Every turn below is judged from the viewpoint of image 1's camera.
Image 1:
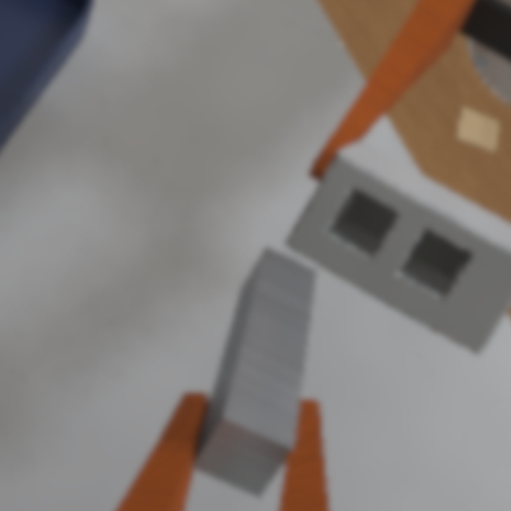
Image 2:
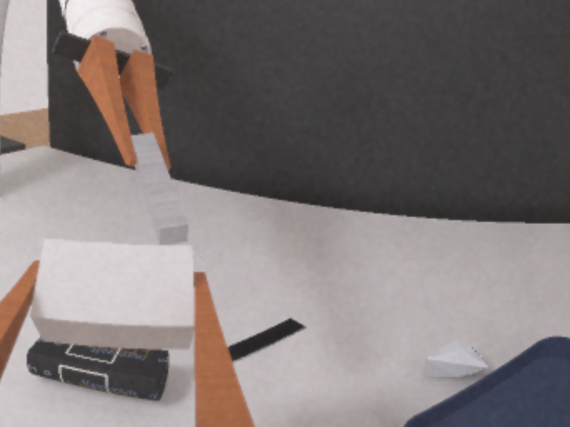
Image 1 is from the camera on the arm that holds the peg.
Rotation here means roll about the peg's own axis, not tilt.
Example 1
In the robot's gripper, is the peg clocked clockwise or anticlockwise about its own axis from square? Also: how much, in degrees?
27 degrees clockwise
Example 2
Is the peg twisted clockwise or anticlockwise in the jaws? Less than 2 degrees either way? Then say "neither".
Clockwise
